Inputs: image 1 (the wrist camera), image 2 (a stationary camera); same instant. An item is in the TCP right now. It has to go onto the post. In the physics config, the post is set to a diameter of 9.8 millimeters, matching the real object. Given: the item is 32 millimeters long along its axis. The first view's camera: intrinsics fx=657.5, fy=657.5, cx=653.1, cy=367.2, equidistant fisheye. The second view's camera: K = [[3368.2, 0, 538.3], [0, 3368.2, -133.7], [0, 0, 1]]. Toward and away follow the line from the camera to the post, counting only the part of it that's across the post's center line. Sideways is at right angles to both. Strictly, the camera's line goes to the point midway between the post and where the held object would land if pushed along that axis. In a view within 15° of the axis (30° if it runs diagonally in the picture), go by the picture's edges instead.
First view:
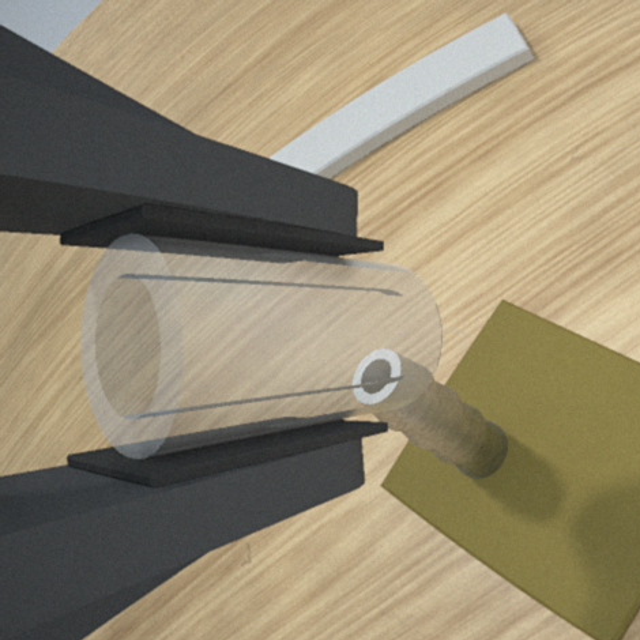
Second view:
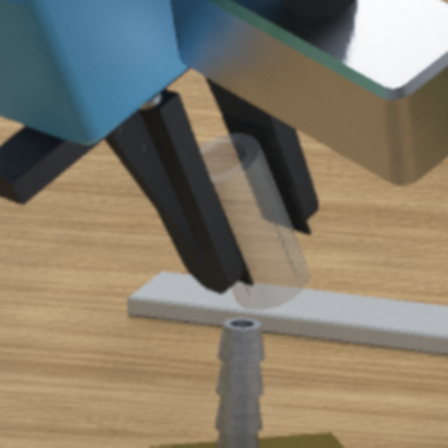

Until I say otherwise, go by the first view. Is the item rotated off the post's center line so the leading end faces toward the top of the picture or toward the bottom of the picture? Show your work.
Leading end at (383, 336)
30 mm back along its center line: (148, 345)
If it were straight, that would be at (187, 162)
The difference has a component of 161.5 px toward the bottom of the picture
At about 13.25 px/mm, that's 161.5 / 13.25 = 12.2 mm
Its rear end leans asin(12.2 / 30) = 24° that way, so its leading end points toward the top of the picture
Answer: up
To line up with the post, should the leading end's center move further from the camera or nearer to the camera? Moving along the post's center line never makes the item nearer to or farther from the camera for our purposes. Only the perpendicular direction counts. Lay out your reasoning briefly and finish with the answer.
The first view: leading end at (383, 336), post at (376, 376)
The second view: leading end at (272, 284), post at (242, 323)
Let g be the gap along the axis, d the offset away from the first view's camera, and s the offset downward in the first view
s ≈ -4.2 mm
In the first view it looks 1.8 mm out along the axis: 0.7 g + 0.71 d + 0.02 s = 1.8
In the second view it looks 7.9 mm out along the axis: 0.95 g + 0.29 d - 0.07 s = 7.9
Solving: g = 10.3 mm, d = -7.5 mm
Answer: further
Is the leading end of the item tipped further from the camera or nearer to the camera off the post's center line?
further
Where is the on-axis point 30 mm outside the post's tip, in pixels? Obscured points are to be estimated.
(208, 246)
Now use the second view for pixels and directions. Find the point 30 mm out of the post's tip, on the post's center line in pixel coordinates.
(247, 179)
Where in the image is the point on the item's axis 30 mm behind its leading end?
(224, 167)
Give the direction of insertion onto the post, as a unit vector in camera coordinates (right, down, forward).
[-0.05, 0.98, 0.17]
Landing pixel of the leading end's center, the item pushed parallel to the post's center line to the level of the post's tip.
(270, 334)
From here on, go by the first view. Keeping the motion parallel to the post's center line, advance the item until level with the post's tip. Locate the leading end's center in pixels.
(431, 375)
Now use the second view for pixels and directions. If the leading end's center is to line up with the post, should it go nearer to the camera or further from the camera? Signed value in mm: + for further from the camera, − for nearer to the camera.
+6.3
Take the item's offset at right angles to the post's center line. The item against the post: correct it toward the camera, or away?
away
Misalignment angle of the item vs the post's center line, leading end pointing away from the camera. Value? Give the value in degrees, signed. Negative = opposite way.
+20
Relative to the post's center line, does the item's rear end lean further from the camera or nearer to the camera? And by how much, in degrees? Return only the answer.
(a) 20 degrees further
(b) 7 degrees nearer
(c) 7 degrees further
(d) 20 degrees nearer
d
